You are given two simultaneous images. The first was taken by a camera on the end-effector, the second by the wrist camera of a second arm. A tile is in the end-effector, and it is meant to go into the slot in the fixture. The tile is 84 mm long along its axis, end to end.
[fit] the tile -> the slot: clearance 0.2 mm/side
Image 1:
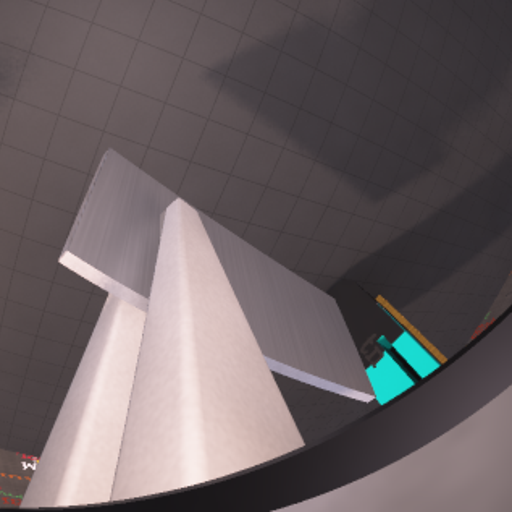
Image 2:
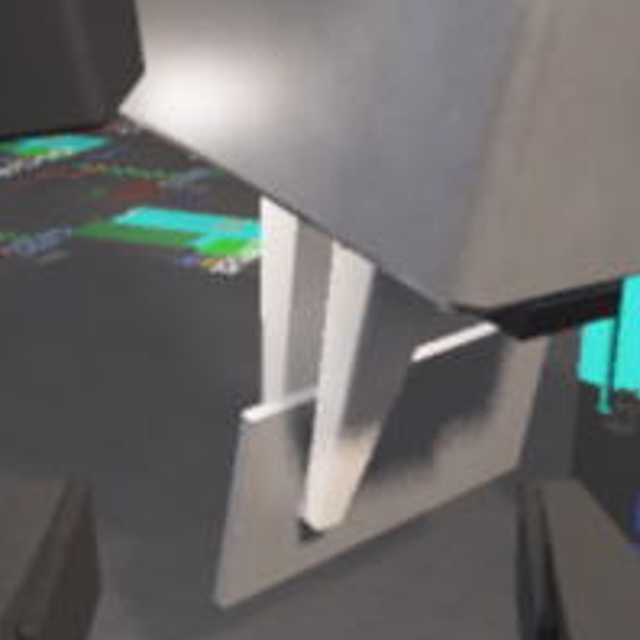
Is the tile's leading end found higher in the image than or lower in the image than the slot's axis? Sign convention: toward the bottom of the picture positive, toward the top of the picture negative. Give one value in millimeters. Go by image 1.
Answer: -4.5
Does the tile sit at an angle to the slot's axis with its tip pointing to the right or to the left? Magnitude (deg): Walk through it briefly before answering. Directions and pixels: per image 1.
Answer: Tip at (350, 346)
50 mm back along its center line: (223, 277)
If it were straight, that would be at (237, 275)
The difference has a component of 17.1 px to the left
At about 4.4 px/mm, that's 17.1 / 4.4 = 3.9 mm
Its rear end leans asin(3.9 / 50) = 4° that way, so its tip points to the right
=> Right, 4°
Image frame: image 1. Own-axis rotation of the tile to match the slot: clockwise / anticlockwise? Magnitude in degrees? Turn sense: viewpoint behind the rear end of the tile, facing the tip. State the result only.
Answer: Anticlockwise, 12°
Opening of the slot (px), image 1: (409, 370)
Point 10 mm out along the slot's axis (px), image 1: (399, 365)
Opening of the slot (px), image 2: (614, 330)
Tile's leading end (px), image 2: (531, 386)
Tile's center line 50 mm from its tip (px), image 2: (368, 455)
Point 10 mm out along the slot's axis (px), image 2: (586, 337)
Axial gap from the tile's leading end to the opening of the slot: 33.0 mm
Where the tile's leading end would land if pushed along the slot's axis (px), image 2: (626, 359)
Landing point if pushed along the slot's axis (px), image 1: (391, 369)
